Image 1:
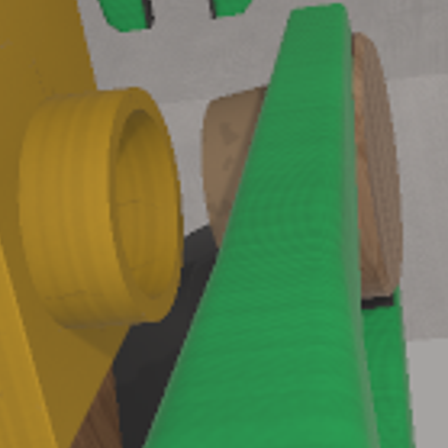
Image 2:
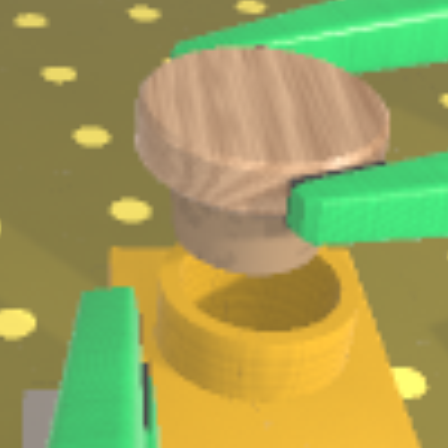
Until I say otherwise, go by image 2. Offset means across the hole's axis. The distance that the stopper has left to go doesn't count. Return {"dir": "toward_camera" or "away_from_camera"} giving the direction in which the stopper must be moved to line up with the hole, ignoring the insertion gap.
{"dir": "away_from_camera"}

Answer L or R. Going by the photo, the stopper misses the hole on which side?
L
